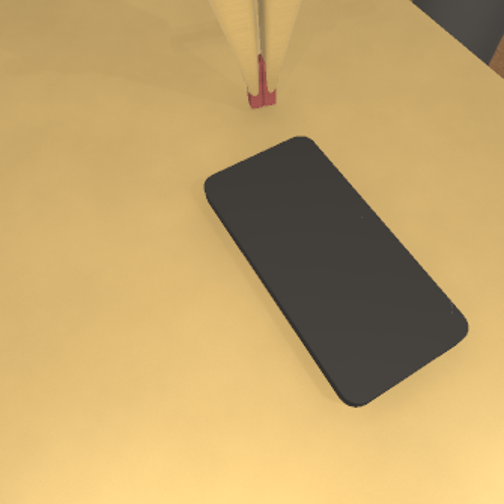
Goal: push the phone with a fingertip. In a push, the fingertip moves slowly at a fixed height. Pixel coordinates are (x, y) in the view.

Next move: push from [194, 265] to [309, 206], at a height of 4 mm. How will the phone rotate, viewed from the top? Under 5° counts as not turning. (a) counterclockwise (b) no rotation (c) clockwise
c
